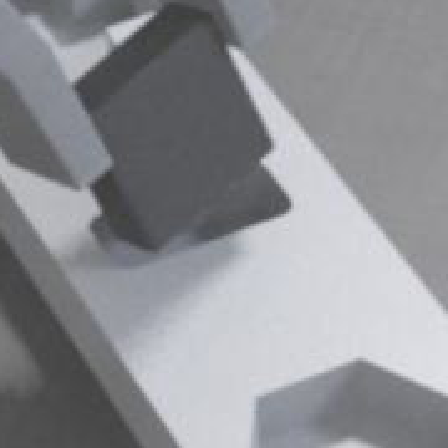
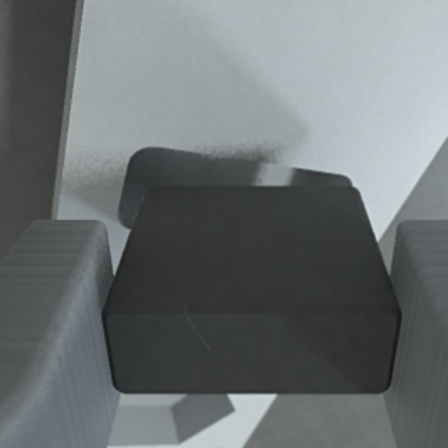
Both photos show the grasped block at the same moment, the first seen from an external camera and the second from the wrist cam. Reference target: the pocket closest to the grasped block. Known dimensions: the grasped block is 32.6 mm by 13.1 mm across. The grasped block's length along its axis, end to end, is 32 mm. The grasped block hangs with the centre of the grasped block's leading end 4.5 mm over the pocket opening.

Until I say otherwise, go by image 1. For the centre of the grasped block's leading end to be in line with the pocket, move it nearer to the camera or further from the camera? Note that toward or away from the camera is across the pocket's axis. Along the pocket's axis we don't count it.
Nearer
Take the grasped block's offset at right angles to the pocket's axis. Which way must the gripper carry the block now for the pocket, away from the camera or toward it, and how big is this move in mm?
Toward the camera, 1 mm.
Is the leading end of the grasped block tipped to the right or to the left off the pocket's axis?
Right
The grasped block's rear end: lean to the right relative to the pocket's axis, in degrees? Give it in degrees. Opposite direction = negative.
-19
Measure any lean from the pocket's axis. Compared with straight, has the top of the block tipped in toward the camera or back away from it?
It has tipped 7 degrees back away from the camera.
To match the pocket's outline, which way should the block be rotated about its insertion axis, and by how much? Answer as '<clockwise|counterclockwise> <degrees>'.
clockwise 17
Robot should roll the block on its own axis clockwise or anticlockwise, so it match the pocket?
clockwise
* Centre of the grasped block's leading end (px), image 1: (196, 193)
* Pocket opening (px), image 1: (190, 214)
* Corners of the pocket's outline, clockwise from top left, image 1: (82, 220), (259, 157), (299, 209), (119, 274)
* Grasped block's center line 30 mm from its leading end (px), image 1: (131, 65)
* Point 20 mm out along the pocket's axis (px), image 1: (183, 131)
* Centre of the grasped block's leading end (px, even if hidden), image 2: (251, 223)
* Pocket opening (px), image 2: (237, 202)
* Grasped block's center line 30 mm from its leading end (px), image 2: (251, 346)
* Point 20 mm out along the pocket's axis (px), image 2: (261, 301)
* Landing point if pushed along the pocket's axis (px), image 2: (246, 203)
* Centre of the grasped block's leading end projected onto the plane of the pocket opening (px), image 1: (197, 211)
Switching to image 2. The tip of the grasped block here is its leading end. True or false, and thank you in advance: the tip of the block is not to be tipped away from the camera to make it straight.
True
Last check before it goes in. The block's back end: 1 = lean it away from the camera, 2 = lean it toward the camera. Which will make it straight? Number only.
1
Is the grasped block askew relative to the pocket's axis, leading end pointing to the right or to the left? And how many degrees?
Right, 7°
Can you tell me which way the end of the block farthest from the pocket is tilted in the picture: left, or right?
Left
